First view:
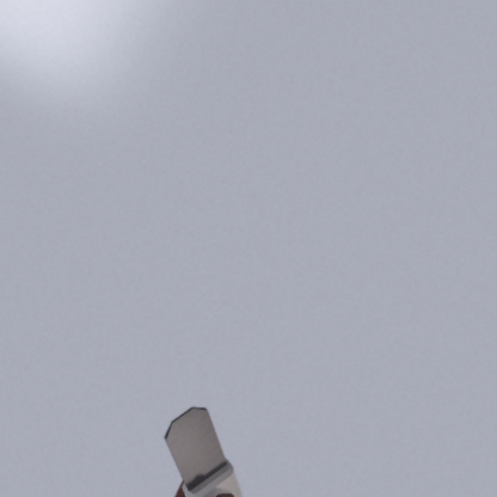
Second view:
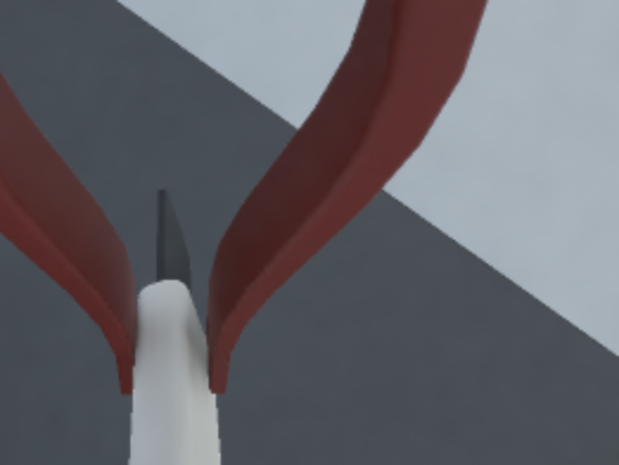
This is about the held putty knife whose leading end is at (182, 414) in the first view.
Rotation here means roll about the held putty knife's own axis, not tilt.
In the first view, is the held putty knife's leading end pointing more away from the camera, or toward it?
toward

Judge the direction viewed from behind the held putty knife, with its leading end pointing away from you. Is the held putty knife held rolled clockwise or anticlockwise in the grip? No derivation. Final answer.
anticlockwise

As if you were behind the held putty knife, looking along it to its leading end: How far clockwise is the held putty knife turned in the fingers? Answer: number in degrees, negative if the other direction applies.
-18.0
